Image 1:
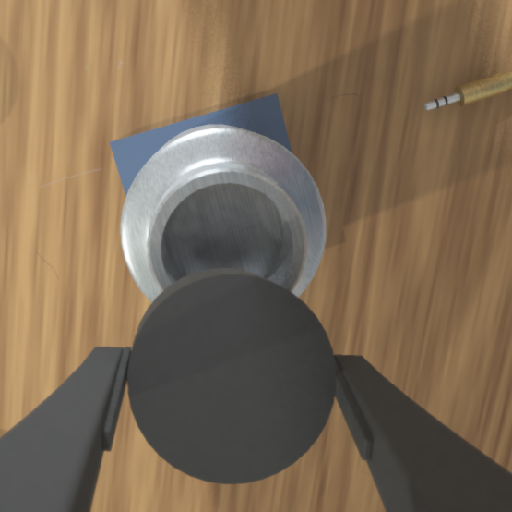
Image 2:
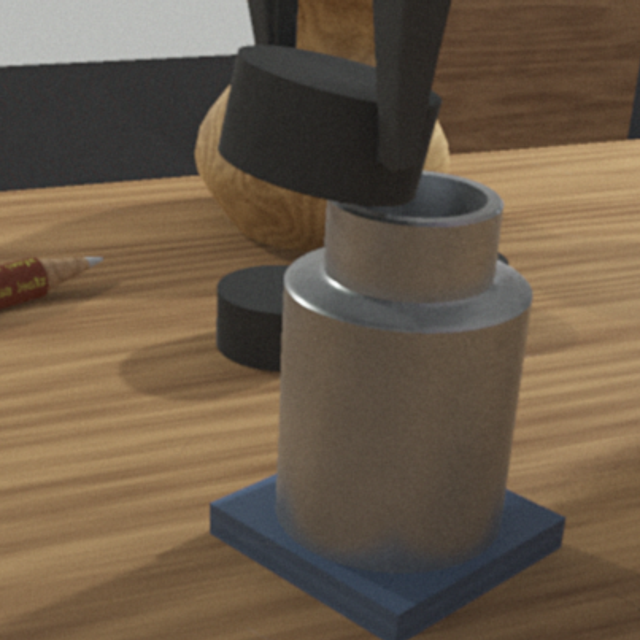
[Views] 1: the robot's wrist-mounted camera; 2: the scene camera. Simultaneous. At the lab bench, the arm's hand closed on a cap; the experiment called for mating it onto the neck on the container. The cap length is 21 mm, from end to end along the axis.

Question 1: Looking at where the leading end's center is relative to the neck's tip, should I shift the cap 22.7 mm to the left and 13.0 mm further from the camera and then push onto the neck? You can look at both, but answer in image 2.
No. That move goes the wrong way. Tilt the cap's tail end 11 degrees to the left and 3 degrees nearer to the camera, pivoting on its leading end. Move the cap 22.7 mm to the right and 13.0 mm further from the camera. Then guide it straight on.
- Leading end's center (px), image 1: (222, 358)
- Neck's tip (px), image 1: (226, 249)
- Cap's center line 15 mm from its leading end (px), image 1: (229, 372)
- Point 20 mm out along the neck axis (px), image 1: (231, 268)
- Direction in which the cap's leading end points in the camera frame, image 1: [-0.04, -0.01, 1.00]
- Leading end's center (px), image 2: (316, 171)
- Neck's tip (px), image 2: (415, 194)
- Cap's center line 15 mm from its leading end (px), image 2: (333, 104)
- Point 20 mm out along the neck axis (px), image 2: (423, 108)
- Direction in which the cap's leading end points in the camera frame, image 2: [-0.22, 0.87, 0.45]
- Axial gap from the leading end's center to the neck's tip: 8.0 mm
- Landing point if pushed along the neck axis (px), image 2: (315, 206)
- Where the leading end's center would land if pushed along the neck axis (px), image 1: (221, 346)
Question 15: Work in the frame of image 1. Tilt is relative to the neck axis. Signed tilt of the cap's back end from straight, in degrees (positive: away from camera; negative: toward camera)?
-10°
